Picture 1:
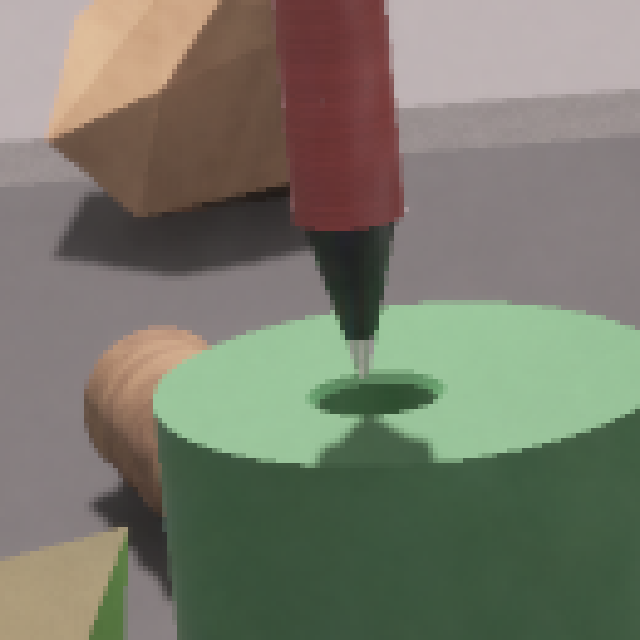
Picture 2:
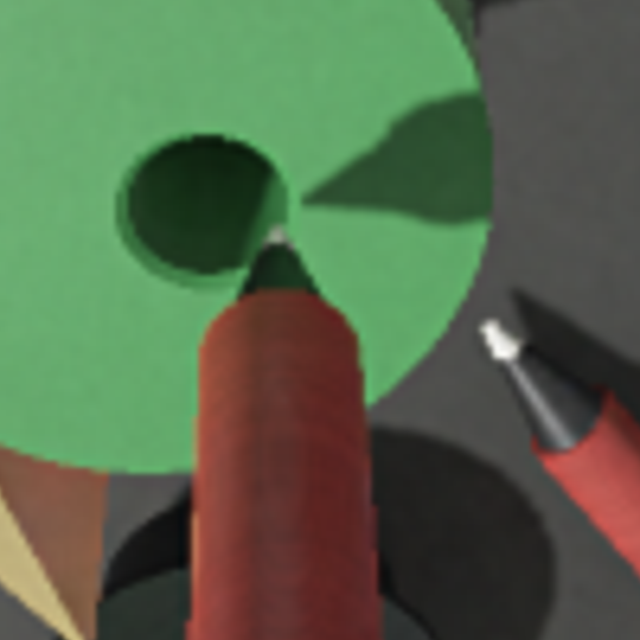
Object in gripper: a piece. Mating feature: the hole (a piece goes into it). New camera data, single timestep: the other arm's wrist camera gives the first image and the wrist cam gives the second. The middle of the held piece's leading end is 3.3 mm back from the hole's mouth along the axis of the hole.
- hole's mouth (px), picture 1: (376, 393)
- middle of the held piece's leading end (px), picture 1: (363, 375)
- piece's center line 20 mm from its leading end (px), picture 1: (343, 161)
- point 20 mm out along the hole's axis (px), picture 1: (356, 184)
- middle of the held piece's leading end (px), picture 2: (277, 233)
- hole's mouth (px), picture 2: (208, 211)
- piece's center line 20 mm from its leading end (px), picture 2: (281, 405)
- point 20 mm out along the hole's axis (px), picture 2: (200, 378)
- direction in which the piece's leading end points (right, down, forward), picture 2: [-0.01, -0.55, 0.84]
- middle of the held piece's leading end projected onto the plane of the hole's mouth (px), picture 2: (277, 208)
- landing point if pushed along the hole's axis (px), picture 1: (367, 410)
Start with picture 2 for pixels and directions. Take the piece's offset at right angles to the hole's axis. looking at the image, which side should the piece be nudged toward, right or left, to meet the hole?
left
